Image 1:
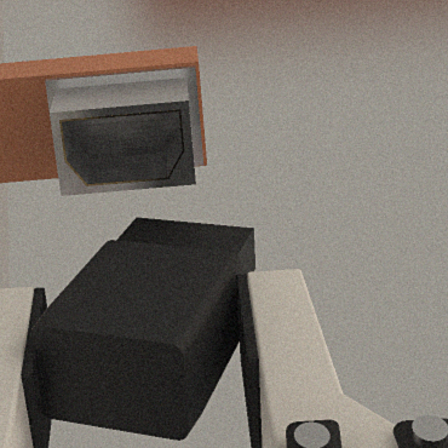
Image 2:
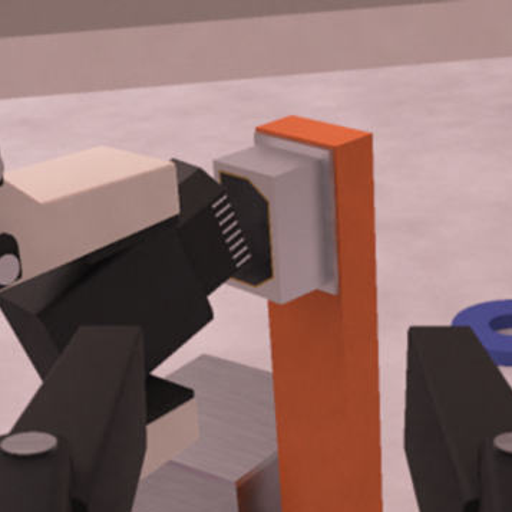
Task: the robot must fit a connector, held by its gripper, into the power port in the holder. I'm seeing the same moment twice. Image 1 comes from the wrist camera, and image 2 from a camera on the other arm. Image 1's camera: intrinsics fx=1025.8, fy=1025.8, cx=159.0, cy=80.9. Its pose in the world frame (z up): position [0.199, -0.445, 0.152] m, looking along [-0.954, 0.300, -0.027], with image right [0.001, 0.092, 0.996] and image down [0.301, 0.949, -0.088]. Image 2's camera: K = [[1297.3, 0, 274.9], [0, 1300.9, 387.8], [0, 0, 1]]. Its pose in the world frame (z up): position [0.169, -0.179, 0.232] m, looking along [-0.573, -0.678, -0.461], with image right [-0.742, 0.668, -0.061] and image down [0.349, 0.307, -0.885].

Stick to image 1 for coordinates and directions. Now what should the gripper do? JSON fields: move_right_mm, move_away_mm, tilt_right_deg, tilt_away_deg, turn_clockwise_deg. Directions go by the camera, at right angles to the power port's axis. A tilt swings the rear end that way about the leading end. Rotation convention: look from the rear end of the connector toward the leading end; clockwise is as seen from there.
{"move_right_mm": -13.7, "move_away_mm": -12.9, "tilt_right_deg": 20, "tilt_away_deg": 1, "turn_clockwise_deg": -1}
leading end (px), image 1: (196, 255)
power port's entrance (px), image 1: (123, 149)
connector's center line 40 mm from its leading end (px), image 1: (113, 374)
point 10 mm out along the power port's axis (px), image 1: (122, 170)
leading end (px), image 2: (217, 215)
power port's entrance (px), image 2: (247, 232)
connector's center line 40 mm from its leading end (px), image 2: (53, 348)
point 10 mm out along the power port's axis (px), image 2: (210, 246)
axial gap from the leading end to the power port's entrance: 0.0193 m
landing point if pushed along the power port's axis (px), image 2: (291, 187)
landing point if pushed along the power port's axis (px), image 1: (192, 207)

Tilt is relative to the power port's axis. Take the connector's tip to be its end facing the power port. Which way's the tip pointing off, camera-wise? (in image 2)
Toward the camera.

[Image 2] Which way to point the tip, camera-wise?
Away from the camera.
